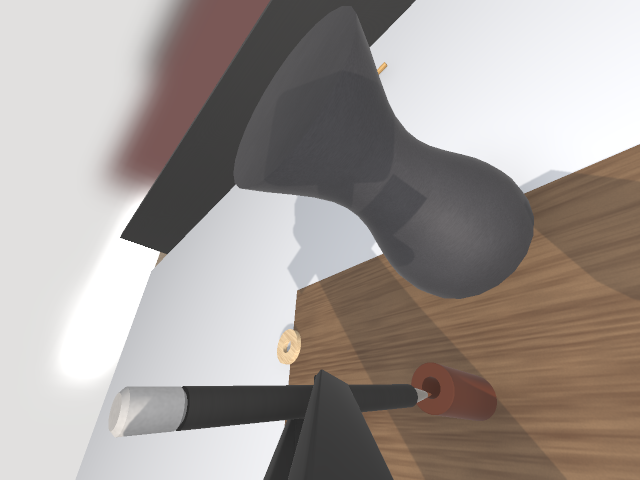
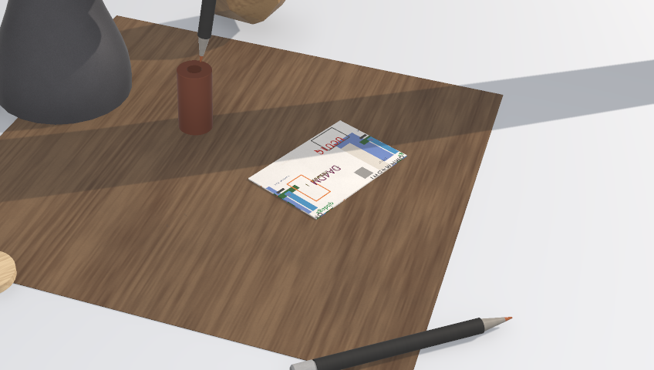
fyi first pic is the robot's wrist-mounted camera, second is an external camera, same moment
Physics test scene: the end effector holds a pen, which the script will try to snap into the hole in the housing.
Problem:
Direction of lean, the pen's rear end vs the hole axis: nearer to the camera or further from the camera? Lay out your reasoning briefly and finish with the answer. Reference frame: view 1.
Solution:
If it were straight, the pen would be seen about 32° from end-on
It's seen about 27° from end-on
Its rear end leans 32 - 27 = 5° nearer to the camera, so its leading end points further from the camera
=> nearer

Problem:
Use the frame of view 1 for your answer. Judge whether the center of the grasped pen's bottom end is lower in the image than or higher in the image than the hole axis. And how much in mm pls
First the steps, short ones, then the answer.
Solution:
Leading end at [430, 394], hole at [431, 387]
Gap along the axis ≈ 4.9 mm
Pushed straight in, it lands at [436, 395]
Its miss has a component of 6.7 px toward the bottom of the picture
Scale that way ≈ 2.44 px/mm
Offset = 6.7 / 2.44 = 2.7 mm
=> lower, 2.7 mm

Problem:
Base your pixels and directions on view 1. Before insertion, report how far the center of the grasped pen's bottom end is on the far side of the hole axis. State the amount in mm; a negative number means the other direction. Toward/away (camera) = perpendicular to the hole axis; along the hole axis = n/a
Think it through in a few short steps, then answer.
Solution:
View 1: leading end at [430, 394], hole at [431, 387]
View 2: leading end at [200, 61], hole at [194, 69]
Let g be the gap along the axis, d the offset away from view 1's camera, and s the offset downward in view 1
s ≈ 2.8 mm
In view 1 it looks 0.1 mm out along the axis: 0.52 g + 0.85 d - 0.01 s = 0.1
In view 2 it looks 4.5 mm out along the axis: 0.85 g - 0.43 d - 0.31 s = 4.5
Solving: g = 4.9 mm, d = -2.8 mm
=> -2.8

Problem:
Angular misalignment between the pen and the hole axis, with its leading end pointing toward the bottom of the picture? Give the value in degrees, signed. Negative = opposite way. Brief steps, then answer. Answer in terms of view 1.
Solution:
Leading end at [430, 394]
50 mm back along its center line: [357, 398]
If it were straight, that would be at [350, 378]
The difference has a component of 17.5 px toward the bottom of the picture
At about 3.24 px/mm, that's 17.5 / 3.24 = 5.4 mm
Its rear end leans asin(5.4 / 50) = 6° that way, so its leading end points toward the top of the picture
=> -6
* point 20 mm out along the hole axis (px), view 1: [404, 381]
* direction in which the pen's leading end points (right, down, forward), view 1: [0.71, 0.29, 0.64]
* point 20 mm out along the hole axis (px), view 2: [193, 40]
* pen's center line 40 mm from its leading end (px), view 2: [208, 3]
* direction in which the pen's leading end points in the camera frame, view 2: [-0.19, 0.79, 0.59]
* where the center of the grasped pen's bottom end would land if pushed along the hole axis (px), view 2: [200, 68]

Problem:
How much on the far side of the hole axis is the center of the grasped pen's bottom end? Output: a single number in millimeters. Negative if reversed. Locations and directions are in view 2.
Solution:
+0.7

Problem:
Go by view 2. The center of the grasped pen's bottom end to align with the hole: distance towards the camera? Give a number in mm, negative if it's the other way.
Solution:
+0.7
